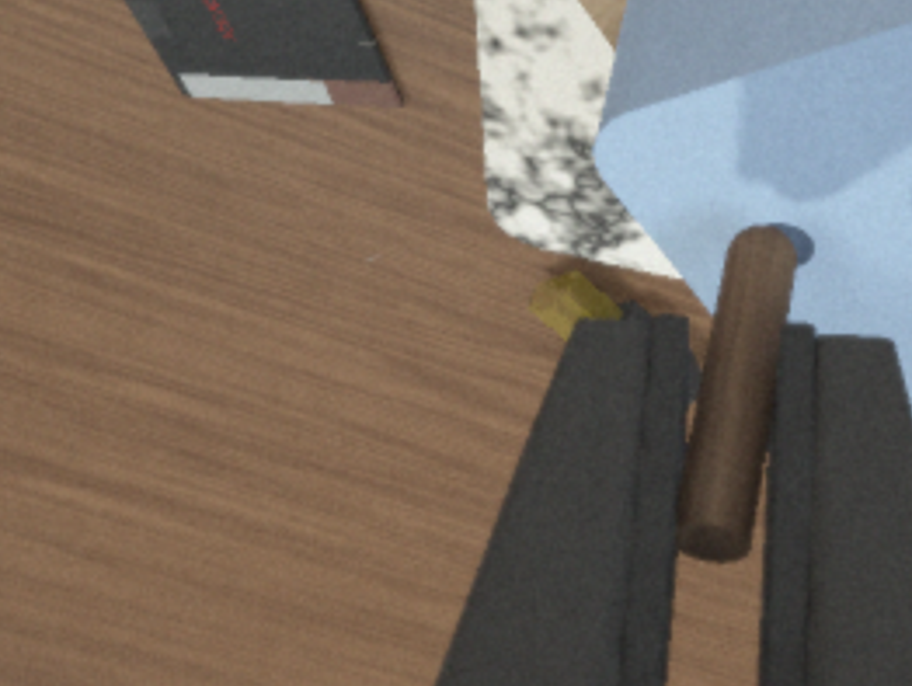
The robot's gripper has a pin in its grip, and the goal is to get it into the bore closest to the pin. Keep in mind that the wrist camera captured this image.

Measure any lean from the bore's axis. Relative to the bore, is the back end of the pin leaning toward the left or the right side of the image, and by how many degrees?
Toward the left side, 2 degrees
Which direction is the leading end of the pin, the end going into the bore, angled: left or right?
right
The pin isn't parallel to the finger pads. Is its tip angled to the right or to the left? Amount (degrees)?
6° right
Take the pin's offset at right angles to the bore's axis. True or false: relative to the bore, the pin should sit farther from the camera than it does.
True
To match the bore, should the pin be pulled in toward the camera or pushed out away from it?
Pushed out
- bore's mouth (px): [779, 246]
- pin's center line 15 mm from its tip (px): [738, 385]
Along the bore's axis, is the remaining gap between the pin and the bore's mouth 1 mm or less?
no
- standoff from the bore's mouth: 3.1 mm
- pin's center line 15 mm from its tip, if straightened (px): [746, 386]
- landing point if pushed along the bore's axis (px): [769, 204]
